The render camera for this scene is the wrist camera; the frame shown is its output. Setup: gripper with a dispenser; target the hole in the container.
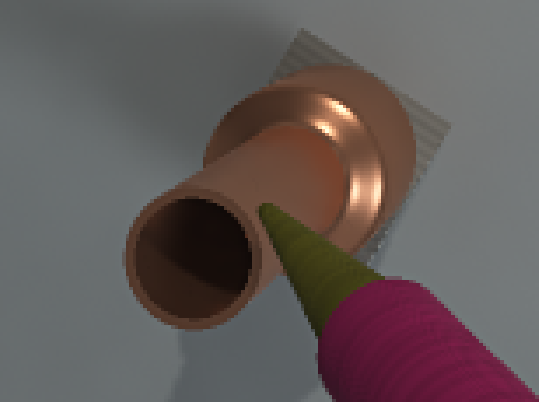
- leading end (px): (266, 210)
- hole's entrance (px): (193, 258)
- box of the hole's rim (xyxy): [135, 198, 251, 319]
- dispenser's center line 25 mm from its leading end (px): (321, 274)
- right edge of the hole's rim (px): (251, 259)
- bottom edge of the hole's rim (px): (192, 319)
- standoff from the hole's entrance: 7.0 mm
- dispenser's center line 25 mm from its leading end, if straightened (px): (204, 259)

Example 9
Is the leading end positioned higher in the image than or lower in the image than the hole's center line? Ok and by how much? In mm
8.4 mm higher

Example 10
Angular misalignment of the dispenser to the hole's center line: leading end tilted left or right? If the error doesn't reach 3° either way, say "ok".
left

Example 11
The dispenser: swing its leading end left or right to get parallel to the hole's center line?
right

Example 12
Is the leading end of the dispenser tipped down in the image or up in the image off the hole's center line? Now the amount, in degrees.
6° up
